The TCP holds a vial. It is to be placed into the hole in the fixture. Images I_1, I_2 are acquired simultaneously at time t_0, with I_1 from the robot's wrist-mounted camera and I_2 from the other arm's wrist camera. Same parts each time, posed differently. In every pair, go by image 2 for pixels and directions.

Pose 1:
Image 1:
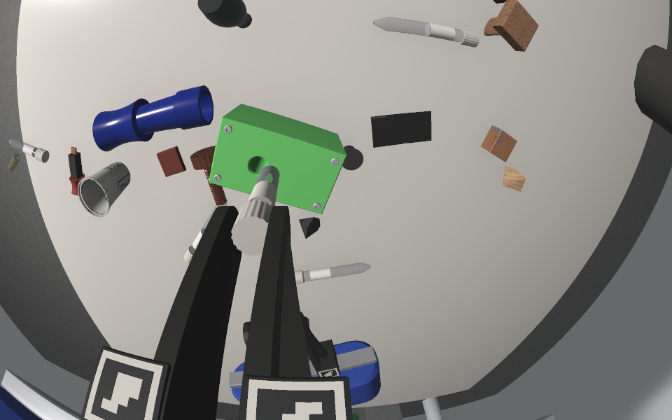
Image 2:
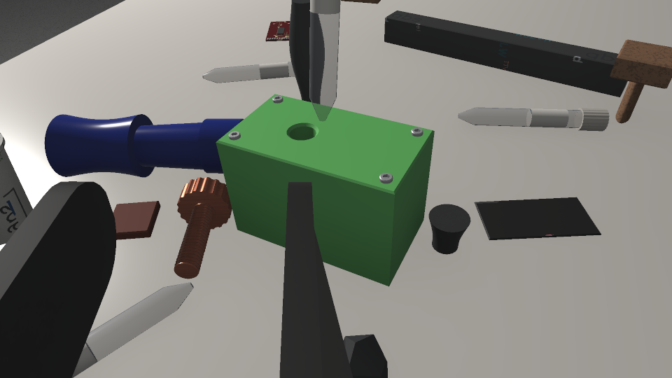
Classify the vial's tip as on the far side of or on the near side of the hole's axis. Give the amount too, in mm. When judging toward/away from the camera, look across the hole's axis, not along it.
2.5 mm to the near side
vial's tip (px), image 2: (322, 120)
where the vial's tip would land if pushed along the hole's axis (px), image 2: (323, 133)

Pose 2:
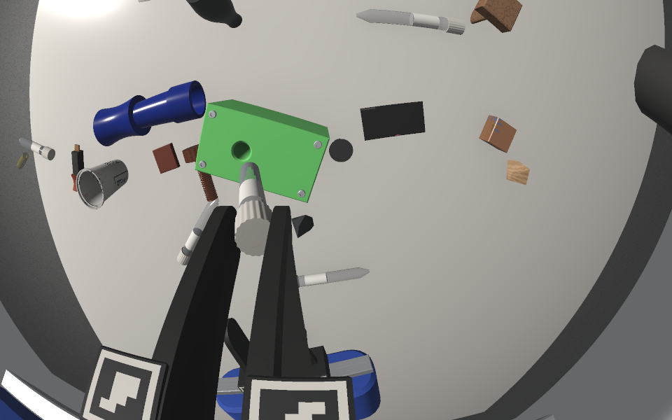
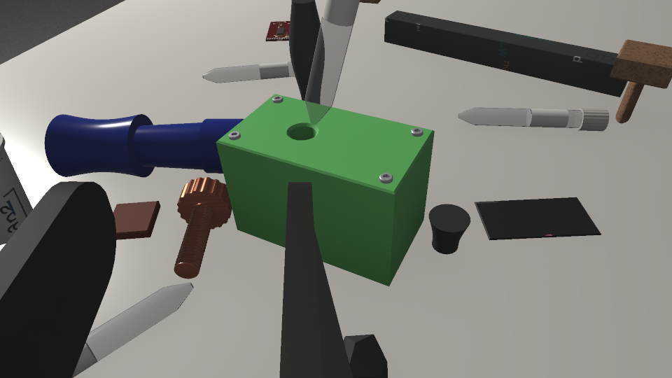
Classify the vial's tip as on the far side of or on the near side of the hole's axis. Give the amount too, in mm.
8.7 mm to the near side
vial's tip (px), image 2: (313, 122)
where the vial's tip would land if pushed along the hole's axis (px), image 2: (315, 142)

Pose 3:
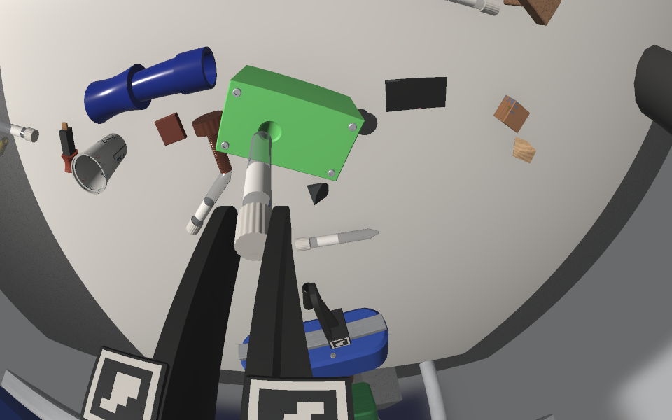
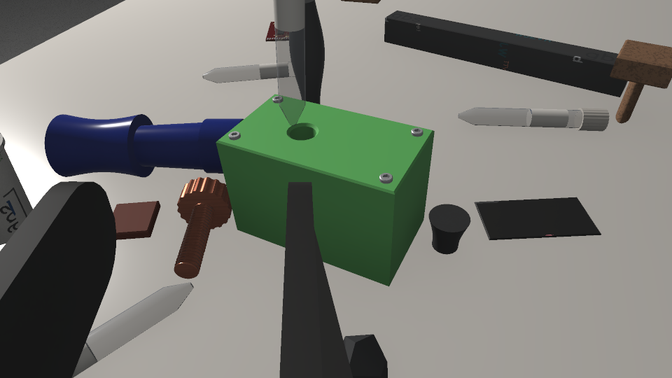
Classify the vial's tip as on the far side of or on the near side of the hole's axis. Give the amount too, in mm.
1.7 mm to the far side
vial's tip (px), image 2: (292, 124)
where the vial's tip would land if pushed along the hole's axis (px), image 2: (293, 129)

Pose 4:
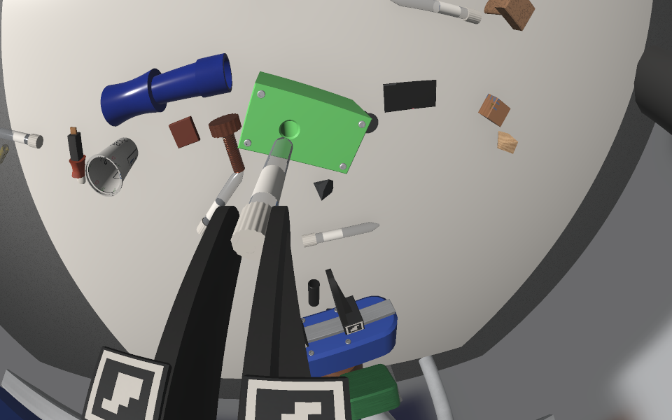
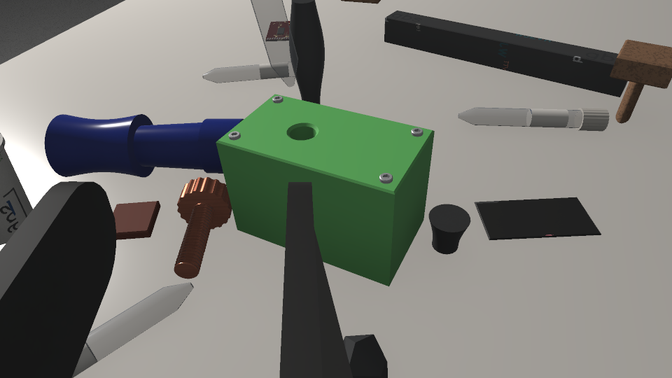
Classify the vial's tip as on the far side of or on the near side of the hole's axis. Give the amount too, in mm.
2.2 mm to the far side
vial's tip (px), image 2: (291, 85)
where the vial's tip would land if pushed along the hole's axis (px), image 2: (295, 129)
